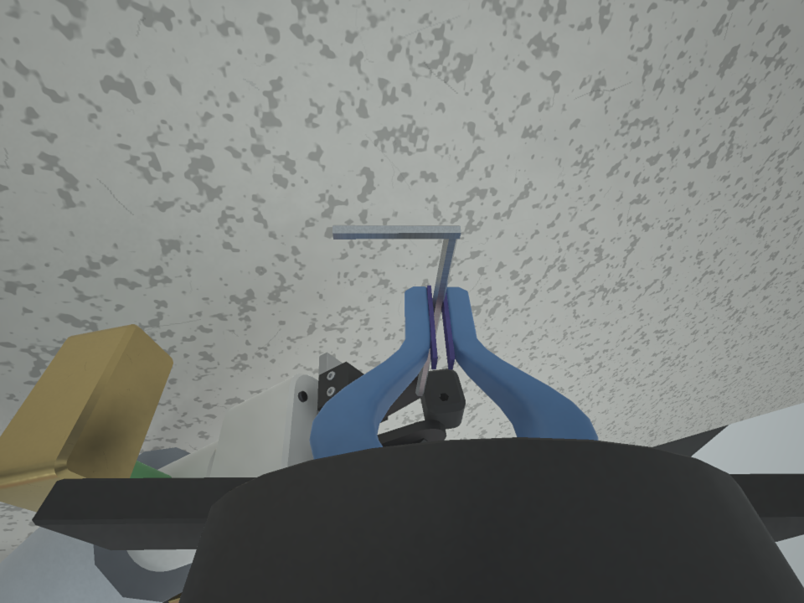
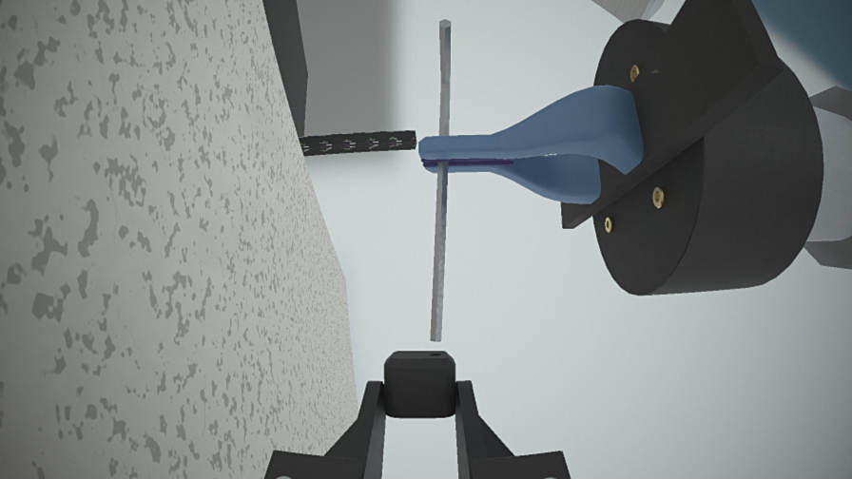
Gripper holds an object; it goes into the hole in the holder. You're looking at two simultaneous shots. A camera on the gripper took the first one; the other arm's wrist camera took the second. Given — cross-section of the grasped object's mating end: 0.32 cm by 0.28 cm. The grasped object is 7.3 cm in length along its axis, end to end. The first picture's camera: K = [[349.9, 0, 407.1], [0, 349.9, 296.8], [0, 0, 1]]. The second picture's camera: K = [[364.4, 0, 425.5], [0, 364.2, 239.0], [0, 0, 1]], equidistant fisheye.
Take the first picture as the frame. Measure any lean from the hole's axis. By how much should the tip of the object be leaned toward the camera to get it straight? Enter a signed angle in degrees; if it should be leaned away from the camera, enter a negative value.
2°
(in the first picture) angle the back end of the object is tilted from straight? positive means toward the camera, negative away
+2°
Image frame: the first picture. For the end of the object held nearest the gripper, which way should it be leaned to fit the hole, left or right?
left
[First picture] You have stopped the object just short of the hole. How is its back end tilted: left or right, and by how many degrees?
Right, 5°
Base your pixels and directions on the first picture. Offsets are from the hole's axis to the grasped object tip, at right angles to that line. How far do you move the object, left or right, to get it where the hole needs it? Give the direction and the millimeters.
9.2 mm right
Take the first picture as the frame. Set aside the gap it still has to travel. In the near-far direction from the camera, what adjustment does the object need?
Move it farther from the camera.
